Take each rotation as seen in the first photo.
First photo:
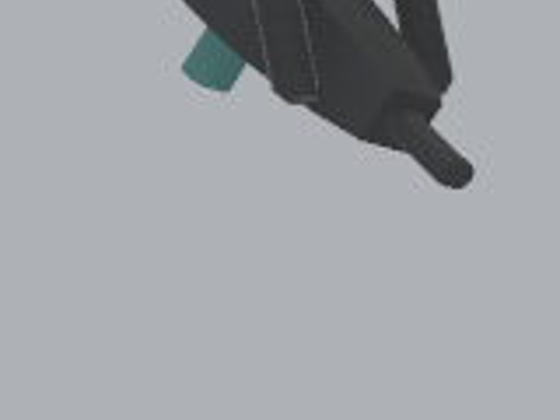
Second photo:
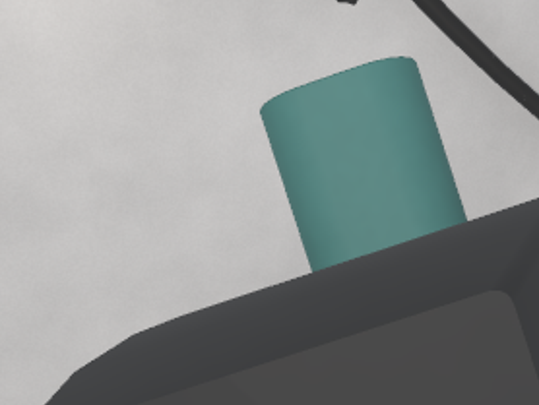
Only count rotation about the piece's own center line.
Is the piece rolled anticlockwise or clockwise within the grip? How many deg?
18° clockwise

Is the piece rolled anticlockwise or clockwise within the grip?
clockwise
